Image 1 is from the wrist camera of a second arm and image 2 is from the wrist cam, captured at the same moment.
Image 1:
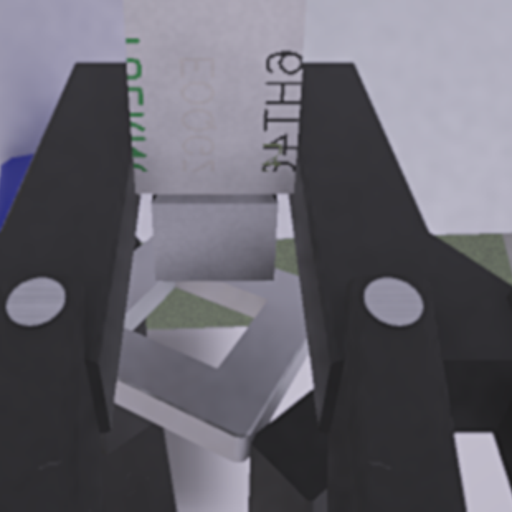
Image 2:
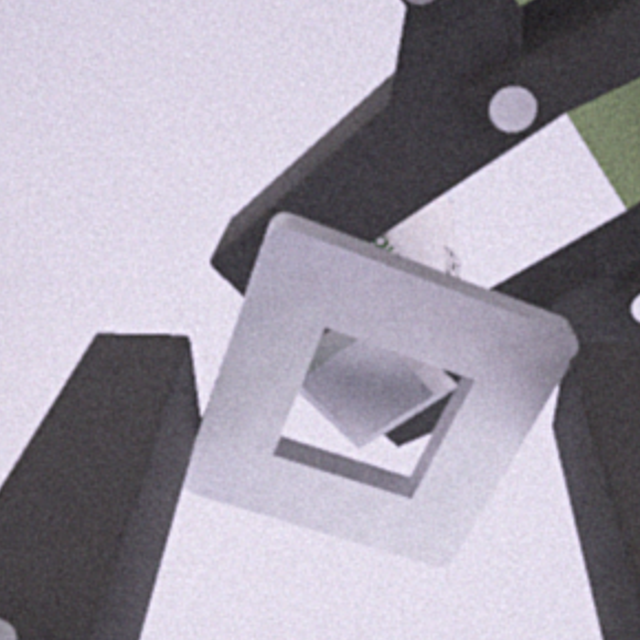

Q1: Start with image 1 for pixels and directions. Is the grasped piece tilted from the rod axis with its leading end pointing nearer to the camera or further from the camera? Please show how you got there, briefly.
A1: Leading end at (194, 311)
10 mm back along its center line: (191, 365)
If it were straight, that would be at (195, 361)
The difference has a component of 4.5 px nearer to the camera
At about 5.4 px/mm, that's 4.5 / 5.4 = 0.8 mm
Its rear end leans asin(0.8 / 10) = 5° that way, so its leading end points further from the camera
Answer: further

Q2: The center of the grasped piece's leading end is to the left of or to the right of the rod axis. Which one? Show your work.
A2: Leading end at (194, 311), rod at (214, 254)
Gap along the axis ≈ 7.7 mm
Pushed straight on, it lands at (193, 269)
Its miss has a component of 21.2 px to the left
Scale that way ≈ 7.22 px/mm
Offset = 21.2 / 7.22 = 2.9 mm
Answer: left

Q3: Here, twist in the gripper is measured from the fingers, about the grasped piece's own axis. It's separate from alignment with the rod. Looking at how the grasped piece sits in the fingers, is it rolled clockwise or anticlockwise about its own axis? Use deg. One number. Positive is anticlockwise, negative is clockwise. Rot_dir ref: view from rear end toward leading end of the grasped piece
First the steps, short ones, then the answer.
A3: Across its leading end, its midline runs from (104, 274) to (298, 353)
Square in the fingers, that would run from (132, 258) to (273, 378)
So it's rolled about 21° clockwise
Answer: -21

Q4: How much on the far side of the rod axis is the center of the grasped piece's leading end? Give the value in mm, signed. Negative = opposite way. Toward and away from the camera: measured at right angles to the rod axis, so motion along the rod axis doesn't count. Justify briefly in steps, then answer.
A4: Image 1: leading end at (194, 311), rod at (214, 254)
Image 2: leading end at (370, 397), rod at (366, 388)
Let g be the gap along the axis, d the offset away from image 1's camera, and s the offset to the right in image 1
s ≈ -2.9 mm
In image 1 it looks 7.9 mm out along the axis: 0.77 g - 0.64 d - 0.01 s = 7.9
In image 2 it looks 1.0 mm out along the axis: 0.58 g + 0.53 d + 0.62 s = 1.0
Solving: g = 7.7 mm, d = -3.1 mm
Answer: -3.1

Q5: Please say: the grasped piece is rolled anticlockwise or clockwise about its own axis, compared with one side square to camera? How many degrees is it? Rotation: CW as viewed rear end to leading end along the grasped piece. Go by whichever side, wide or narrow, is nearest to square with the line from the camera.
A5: anticlockwise, 28°

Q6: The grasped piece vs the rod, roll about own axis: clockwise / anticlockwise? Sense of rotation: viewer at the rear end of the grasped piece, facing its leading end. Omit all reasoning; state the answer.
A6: anticlockwise
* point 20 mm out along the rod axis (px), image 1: (214, 355)
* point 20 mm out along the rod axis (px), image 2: (362, 506)
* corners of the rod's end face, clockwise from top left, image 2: (297, 382), (373, 329), (435, 394), (360, 442)
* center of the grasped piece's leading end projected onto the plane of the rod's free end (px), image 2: (371, 357)
